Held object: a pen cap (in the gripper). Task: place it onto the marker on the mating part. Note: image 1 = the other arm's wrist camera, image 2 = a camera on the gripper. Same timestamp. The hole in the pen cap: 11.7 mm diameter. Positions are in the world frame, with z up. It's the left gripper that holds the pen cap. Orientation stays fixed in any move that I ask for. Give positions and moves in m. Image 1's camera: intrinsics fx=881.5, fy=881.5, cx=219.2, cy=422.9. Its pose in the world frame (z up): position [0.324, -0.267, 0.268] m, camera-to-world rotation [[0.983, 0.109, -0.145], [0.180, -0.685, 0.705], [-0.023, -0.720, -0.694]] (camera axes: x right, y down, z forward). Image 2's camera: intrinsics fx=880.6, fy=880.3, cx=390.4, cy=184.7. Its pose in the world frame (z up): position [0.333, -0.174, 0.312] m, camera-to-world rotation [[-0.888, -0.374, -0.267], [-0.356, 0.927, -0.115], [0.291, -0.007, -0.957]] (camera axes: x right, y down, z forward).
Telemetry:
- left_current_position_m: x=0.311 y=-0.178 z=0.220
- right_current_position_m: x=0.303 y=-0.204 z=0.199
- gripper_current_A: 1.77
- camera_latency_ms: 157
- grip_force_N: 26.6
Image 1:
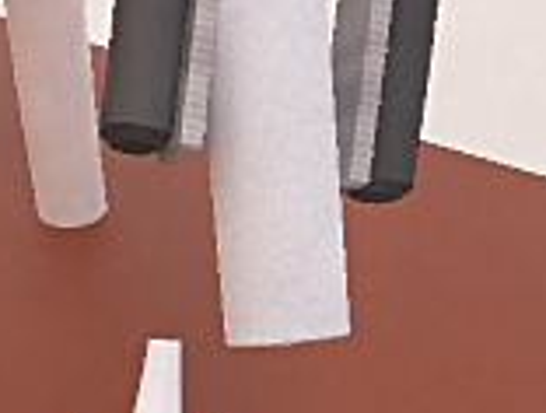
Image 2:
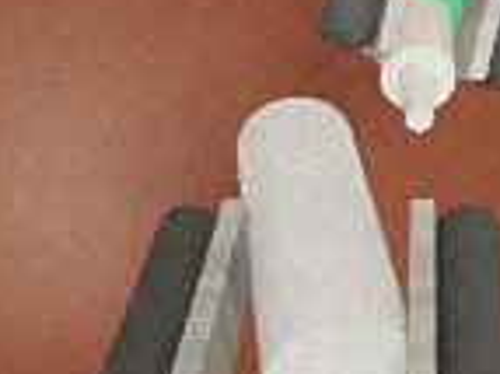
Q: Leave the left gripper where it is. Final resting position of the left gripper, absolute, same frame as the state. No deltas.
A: x=0.311 y=-0.178 z=0.220
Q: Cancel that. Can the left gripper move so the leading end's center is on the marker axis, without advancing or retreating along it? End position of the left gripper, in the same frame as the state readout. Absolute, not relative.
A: x=0.299 y=-0.186 z=0.226
